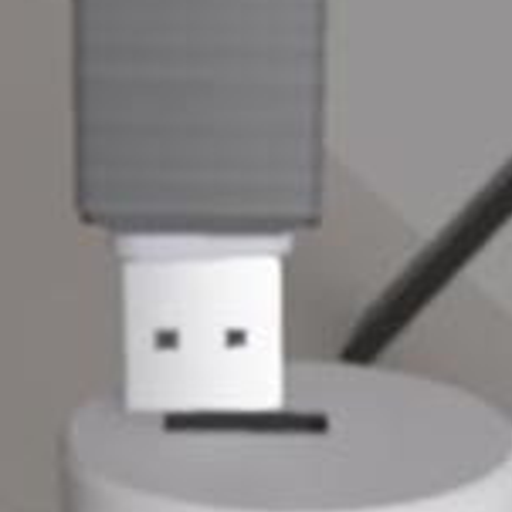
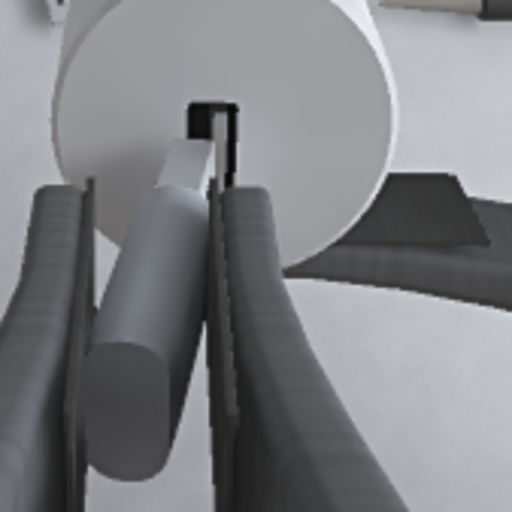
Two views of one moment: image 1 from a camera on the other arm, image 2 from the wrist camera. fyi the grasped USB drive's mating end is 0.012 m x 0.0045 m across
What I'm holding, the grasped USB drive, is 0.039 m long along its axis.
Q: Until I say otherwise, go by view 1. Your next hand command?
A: Swing the grasped USB drive's rear end 9° toward the camera, pivoting on its leading end. Shift the grasped USB drive 3.3 mm right and 1.8 mm toward the camera. Then slide it straight in.
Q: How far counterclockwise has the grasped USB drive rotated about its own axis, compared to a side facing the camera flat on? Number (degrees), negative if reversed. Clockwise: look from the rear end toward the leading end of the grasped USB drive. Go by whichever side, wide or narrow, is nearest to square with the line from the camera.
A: -2
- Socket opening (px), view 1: (246, 422)
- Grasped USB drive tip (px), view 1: (204, 406)
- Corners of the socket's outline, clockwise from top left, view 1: (166, 409), (327, 412), (329, 434), (161, 432)
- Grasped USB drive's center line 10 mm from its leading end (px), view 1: (201, 280)
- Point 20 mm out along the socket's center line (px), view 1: (249, 170)
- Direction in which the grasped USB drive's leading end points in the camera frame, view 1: [0.01, 0.99, 0.11]
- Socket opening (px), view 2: (210, 159)
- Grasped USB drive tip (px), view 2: (192, 190)
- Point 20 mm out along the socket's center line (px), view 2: (217, 250)
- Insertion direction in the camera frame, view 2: [-0.03, -0.32, 0.95]
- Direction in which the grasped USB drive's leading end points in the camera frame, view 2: [0.13, -0.35, 0.93]
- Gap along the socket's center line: 0.7 mm
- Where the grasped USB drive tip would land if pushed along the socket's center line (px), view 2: (192, 188)
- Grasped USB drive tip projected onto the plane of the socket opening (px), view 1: (204, 414)
